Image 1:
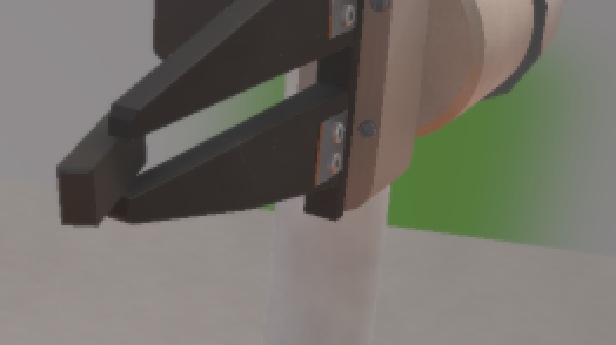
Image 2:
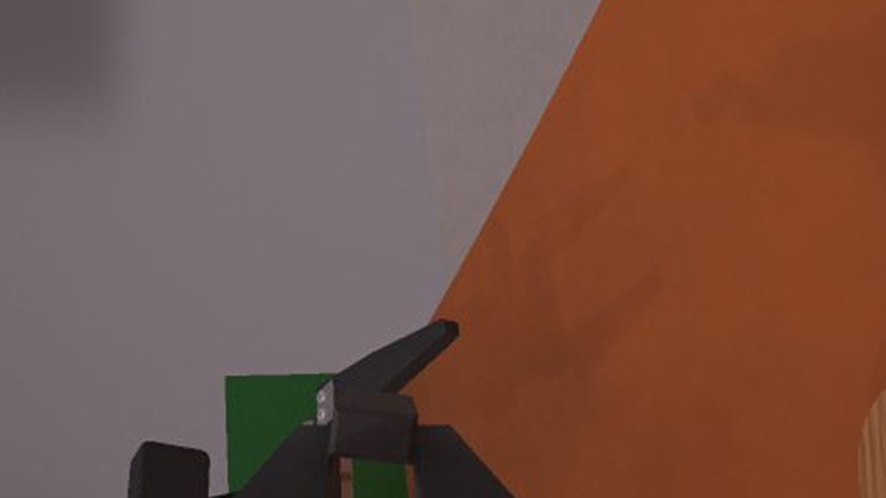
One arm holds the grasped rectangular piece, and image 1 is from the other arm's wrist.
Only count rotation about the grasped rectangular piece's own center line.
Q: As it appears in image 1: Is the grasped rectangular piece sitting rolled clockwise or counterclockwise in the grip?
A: Counterclockwise
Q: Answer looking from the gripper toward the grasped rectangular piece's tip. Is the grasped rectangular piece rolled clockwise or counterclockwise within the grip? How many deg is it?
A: Clockwise, 6°
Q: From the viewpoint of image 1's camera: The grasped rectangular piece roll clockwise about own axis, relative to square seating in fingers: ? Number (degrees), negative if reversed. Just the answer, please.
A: -6
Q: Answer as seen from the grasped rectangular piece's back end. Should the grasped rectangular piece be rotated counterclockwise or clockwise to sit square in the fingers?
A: Counterclockwise
